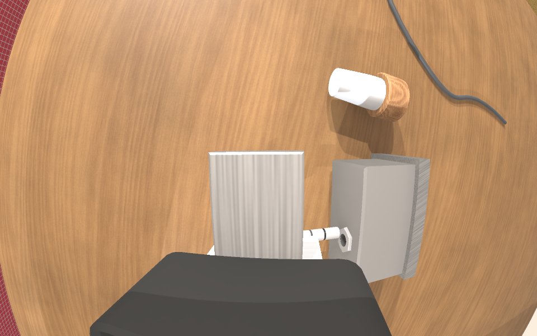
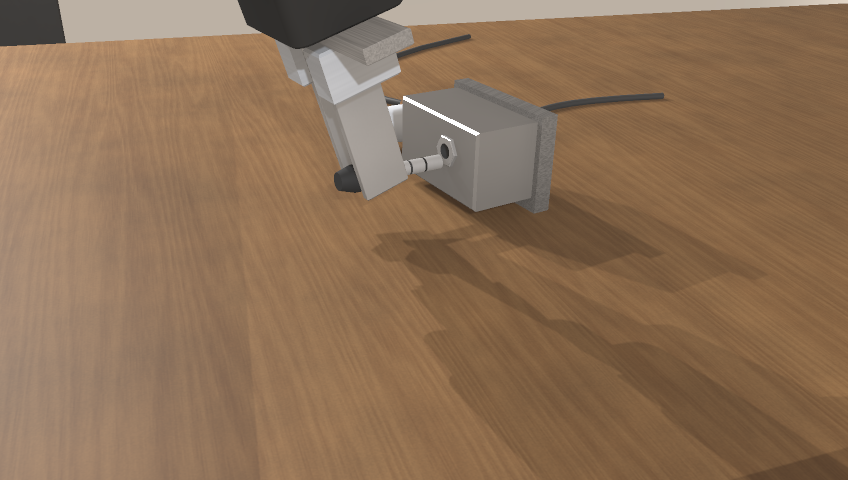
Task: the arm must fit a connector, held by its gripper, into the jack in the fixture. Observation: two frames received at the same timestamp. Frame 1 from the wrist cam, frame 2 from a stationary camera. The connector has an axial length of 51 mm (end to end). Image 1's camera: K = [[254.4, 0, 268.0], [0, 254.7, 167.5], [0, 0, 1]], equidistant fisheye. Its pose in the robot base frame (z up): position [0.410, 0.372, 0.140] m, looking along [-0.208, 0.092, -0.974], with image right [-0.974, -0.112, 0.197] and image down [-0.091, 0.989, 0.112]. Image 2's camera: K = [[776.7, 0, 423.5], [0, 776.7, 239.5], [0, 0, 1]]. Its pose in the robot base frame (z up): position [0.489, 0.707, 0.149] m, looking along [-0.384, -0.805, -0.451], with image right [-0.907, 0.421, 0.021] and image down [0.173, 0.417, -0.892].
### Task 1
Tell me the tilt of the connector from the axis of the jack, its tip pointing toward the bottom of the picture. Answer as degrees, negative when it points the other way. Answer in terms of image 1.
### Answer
0
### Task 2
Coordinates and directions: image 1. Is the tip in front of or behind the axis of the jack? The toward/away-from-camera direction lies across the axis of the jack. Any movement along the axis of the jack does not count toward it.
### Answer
behind
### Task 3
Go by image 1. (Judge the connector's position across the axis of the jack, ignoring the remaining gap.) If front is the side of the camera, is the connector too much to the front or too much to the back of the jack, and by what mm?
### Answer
Too much to the back, 3.9 mm.
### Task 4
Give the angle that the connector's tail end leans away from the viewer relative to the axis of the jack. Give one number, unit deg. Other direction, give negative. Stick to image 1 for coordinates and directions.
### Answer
0
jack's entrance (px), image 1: (343, 240)
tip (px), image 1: (338, 232)
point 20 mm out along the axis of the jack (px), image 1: (308, 245)
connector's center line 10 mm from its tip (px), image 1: (322, 234)
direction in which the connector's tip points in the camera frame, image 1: [0.98, -0.03, 0.20]
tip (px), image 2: (440, 161)
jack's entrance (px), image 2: (444, 151)
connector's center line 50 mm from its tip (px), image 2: (340, 181)
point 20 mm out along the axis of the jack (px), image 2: (406, 159)
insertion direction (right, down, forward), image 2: [0.85, -0.22, 0.48]
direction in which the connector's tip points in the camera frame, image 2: [0.85, -0.22, 0.48]
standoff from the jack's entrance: 0.2 mm
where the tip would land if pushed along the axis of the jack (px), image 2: (441, 161)
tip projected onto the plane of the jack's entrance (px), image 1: (338, 232)
